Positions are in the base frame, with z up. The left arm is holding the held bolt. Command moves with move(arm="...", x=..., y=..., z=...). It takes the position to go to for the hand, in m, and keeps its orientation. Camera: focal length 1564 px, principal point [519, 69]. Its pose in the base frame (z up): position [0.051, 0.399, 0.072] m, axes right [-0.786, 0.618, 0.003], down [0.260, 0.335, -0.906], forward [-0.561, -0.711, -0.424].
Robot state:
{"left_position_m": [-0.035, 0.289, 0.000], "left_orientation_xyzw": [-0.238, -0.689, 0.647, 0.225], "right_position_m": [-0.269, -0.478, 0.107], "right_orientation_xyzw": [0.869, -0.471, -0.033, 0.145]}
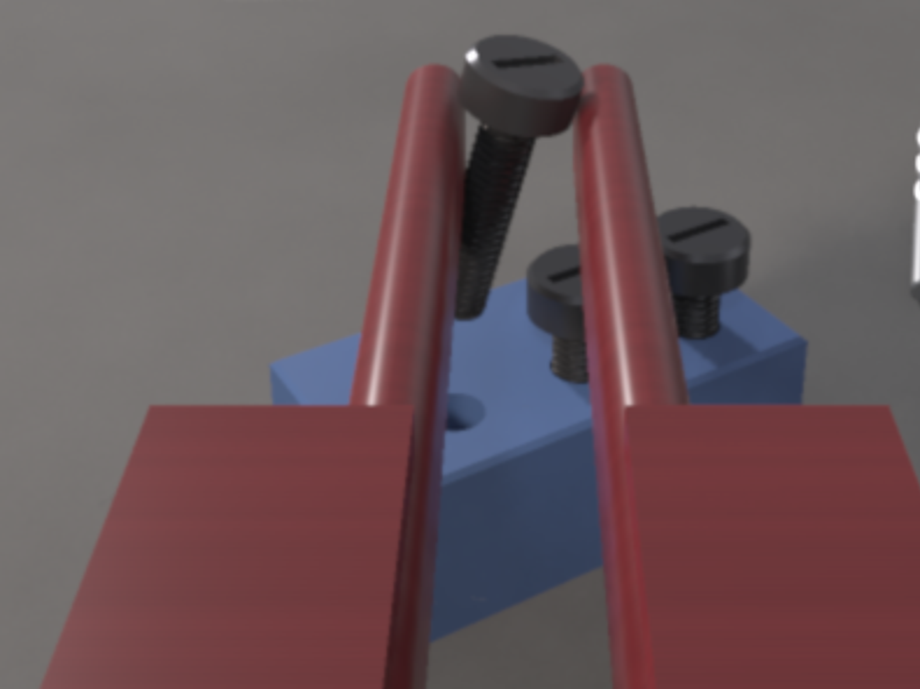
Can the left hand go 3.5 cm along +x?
move(arm="left", x=0.000, y=0.289, z=0.000)

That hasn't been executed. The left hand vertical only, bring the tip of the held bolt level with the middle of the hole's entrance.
move(arm="left", x=-0.035, y=0.289, z=-0.010)
